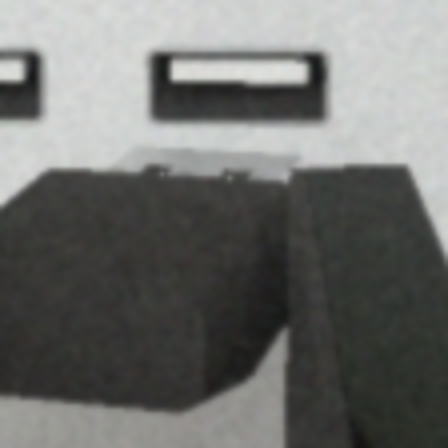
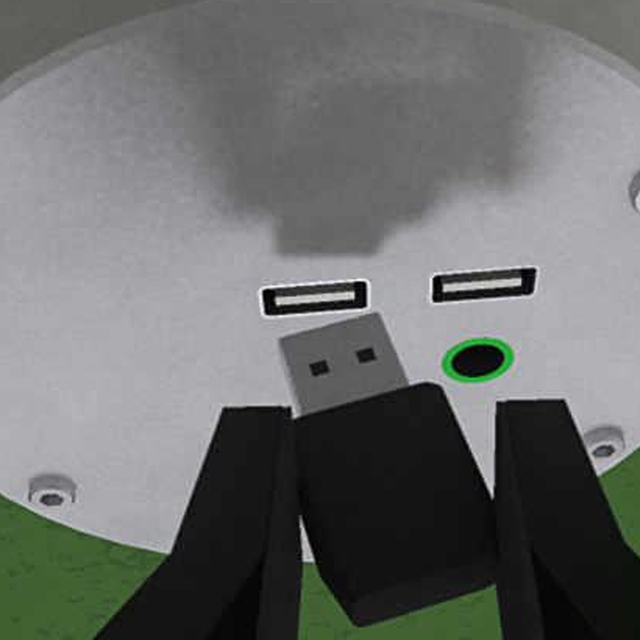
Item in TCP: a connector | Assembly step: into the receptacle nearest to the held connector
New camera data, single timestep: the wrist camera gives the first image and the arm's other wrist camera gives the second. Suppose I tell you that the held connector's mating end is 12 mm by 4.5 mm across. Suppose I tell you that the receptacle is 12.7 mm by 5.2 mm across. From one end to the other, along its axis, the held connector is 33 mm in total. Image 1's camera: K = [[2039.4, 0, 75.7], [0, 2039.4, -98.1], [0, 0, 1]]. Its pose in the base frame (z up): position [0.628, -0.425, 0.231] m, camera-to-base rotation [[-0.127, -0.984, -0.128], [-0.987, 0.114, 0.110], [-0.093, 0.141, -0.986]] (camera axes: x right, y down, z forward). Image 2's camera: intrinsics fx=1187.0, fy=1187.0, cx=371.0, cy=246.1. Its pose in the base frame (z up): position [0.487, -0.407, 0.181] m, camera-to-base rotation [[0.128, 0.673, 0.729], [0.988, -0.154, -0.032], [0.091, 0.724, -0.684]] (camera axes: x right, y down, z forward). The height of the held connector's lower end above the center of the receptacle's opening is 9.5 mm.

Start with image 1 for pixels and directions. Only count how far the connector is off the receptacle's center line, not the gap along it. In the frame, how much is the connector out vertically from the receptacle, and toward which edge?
4 mm, toward the bottom edge
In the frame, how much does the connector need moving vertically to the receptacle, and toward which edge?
4 mm, toward the top edge
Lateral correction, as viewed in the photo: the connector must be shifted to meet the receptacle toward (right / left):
Right
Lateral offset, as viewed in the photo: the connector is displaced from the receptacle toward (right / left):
Left
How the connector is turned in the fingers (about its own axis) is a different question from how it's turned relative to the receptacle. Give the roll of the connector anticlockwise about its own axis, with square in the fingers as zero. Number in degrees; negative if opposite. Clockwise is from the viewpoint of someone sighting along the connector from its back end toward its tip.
0
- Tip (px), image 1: (218, 181)
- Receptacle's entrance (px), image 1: (238, 86)
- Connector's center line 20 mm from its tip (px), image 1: (135, 271)
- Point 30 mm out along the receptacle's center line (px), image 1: (230, 206)
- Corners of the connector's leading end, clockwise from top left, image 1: (132, 144), (305, 154), (306, 219), (134, 208)
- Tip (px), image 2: (329, 335)
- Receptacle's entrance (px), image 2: (315, 298)
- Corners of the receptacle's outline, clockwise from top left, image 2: (260, 288), (367, 280), (367, 308), (264, 316)
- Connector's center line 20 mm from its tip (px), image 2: (384, 481)
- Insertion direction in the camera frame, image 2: [-0.09, -0.72, 0.68]
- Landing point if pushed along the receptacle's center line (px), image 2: (323, 273)
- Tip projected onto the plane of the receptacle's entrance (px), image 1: (221, 145)
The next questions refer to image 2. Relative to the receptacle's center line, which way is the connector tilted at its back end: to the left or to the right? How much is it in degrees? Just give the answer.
13 degrees right
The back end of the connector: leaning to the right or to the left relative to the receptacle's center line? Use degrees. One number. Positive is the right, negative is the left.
13
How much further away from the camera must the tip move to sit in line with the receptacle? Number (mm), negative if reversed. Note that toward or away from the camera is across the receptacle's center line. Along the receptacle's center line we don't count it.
4
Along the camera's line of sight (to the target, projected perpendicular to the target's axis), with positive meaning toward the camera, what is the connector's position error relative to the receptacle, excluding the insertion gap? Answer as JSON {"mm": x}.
{"mm": 4}
